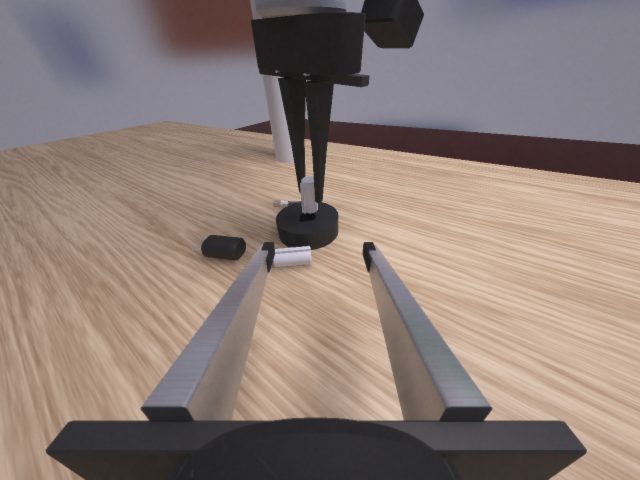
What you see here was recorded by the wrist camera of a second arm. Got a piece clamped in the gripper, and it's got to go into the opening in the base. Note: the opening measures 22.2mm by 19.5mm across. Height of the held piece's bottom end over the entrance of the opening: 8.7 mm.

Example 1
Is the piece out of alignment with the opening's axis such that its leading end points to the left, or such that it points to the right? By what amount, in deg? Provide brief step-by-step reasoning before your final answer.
Leading end at [310, 209]
30 mm back along its center line: [309, 186]
If it were straight, that would be at [308, 185]
The difference has a component of 0.8 px to the right
At about 0.91 px/mm, that's 0.8 / 0.91 = 0.9 mm
Its rear end leans asin(0.9 / 30) = 2° that way, so its leading end points to the left
=> left, 2°

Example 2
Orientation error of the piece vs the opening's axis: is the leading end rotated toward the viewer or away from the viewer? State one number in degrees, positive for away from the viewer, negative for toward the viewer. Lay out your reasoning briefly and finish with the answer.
If it were straight, the piece would be seen about 61° from end-on
It's seen about 56° from end-on
Its rear end leans 61 - 56 = 5° toward the viewer, so its leading end points away from the viewer
=> 5
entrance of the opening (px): [307, 216]
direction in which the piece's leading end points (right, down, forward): [0.01, 0.74, 0.67]
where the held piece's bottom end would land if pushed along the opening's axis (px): [311, 216]
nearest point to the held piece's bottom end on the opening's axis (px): [307, 210]
